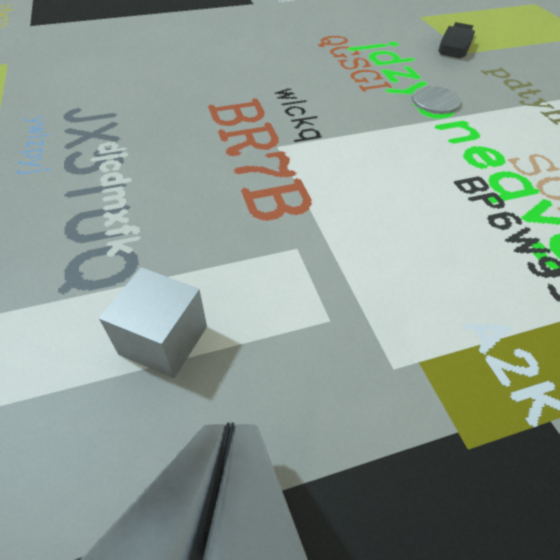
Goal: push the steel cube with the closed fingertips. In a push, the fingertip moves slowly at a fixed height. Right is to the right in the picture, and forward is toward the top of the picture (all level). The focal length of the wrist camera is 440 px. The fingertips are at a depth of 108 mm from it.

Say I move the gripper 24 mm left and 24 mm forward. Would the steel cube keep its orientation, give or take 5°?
No
